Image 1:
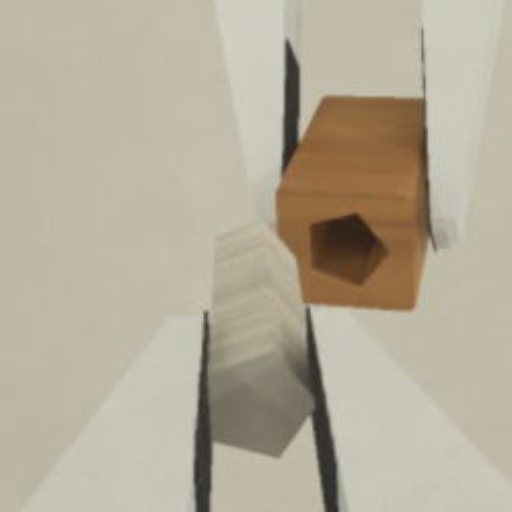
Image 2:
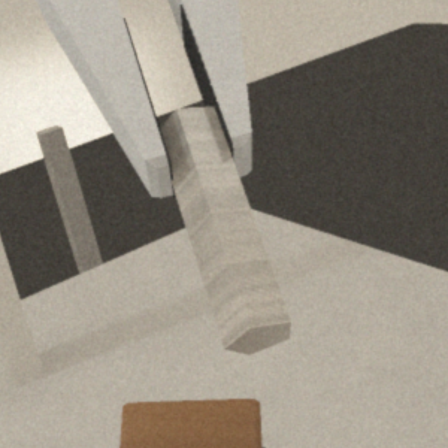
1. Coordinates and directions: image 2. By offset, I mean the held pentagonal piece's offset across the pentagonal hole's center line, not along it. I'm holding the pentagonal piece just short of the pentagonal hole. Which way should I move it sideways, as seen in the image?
Left.
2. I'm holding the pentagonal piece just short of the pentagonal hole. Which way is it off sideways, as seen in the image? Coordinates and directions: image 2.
Right.
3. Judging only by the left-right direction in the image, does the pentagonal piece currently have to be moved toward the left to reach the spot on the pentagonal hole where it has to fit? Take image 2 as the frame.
Yes
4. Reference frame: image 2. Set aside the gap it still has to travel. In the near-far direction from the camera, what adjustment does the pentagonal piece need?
Move it farther from the camera.
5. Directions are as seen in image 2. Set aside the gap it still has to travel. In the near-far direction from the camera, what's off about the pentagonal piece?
It's too near the camera.
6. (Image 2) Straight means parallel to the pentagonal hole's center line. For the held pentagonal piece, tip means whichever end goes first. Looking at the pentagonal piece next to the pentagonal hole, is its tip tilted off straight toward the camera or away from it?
Its tip is tilted off away from the camera.
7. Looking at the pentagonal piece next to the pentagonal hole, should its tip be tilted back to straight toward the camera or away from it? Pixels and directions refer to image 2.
Its tip should be tilted back toward the camera.
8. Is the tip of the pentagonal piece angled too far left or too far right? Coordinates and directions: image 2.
Too far right
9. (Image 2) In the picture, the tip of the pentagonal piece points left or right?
right
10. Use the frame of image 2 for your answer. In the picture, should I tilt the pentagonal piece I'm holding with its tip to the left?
Yes
